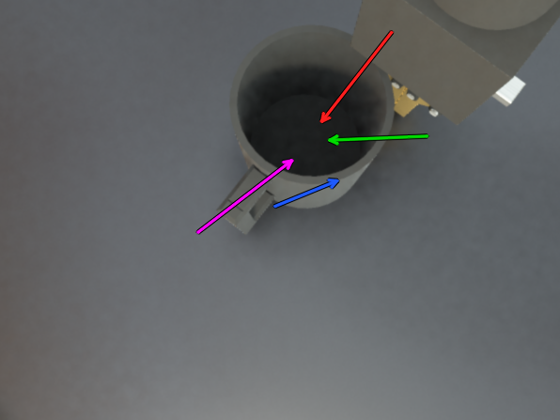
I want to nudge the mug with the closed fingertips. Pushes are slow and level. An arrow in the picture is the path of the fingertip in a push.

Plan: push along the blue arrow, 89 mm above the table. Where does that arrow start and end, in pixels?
From [274, 206] to [337, 180]

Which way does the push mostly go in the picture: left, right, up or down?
right

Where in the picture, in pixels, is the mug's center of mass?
[300, 140]

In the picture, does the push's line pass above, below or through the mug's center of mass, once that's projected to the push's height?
Below it

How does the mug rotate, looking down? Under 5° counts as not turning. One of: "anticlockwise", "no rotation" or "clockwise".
anticlockwise
